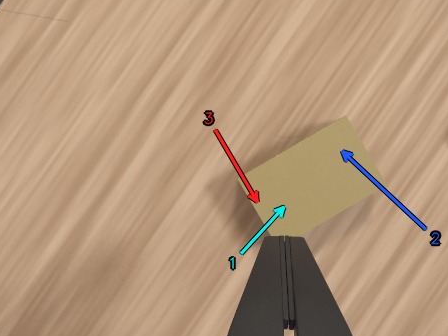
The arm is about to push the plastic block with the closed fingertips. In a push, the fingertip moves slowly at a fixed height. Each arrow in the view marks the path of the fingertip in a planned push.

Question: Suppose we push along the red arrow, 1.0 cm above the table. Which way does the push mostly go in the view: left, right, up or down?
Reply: down

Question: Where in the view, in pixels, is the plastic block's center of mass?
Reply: (309, 181)

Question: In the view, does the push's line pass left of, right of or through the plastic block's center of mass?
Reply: Left of it

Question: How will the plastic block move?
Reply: It slides, and turns counterclockwise by about 35° (seen from above).
